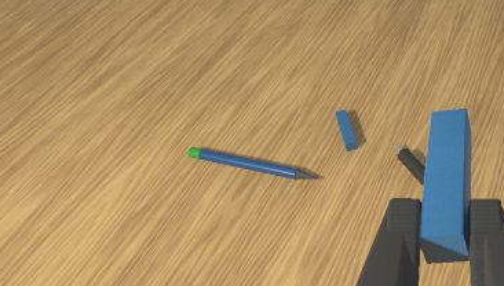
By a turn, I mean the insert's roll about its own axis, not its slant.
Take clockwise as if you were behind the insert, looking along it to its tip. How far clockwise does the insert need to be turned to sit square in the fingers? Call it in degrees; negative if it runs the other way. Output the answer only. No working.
10
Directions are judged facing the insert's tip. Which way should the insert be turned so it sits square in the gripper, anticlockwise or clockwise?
anticlockwise
